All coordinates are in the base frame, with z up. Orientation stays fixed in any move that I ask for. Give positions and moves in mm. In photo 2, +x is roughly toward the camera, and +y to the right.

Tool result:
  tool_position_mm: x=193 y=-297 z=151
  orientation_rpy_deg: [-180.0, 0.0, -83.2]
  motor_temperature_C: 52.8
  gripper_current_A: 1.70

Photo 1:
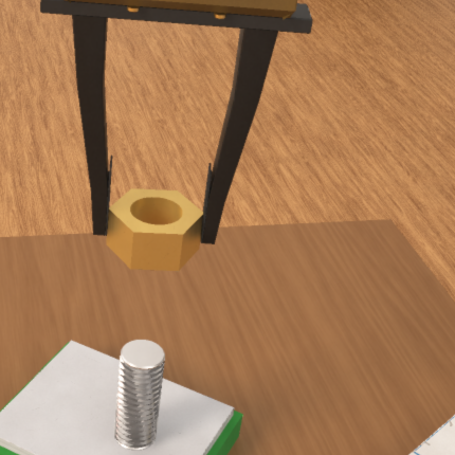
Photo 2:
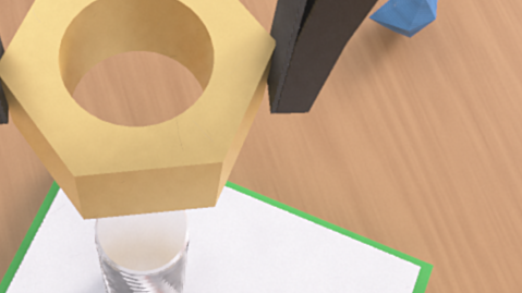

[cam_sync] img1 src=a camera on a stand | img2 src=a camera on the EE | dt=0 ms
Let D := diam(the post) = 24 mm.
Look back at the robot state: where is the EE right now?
x=193 y=-297 z=151
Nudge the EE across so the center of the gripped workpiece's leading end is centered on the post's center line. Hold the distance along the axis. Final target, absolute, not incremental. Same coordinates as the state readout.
x=193 y=-297 z=151
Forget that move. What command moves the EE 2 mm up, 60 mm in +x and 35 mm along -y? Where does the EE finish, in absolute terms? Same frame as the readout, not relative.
x=253 y=-332 z=153
